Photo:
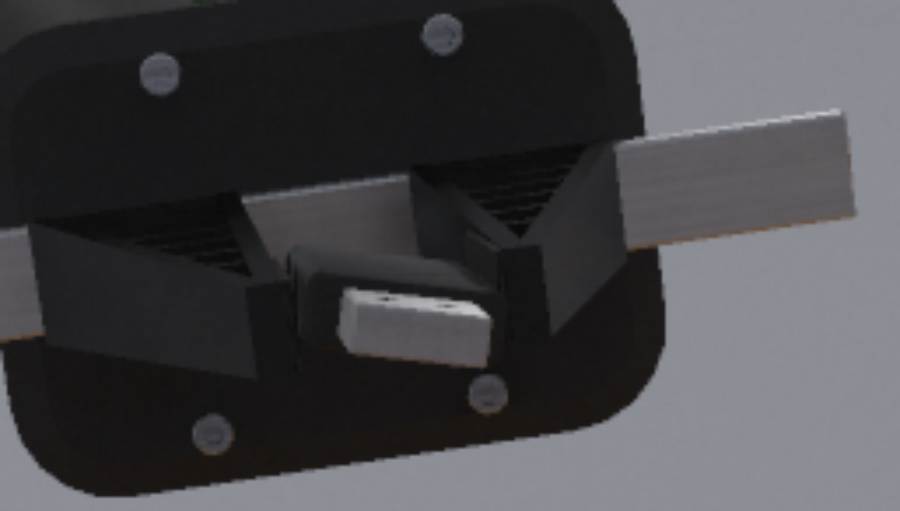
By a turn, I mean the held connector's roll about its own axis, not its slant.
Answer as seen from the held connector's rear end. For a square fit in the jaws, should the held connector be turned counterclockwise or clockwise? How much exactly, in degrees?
clockwise, 15°
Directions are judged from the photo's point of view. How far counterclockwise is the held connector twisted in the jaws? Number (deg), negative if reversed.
-15
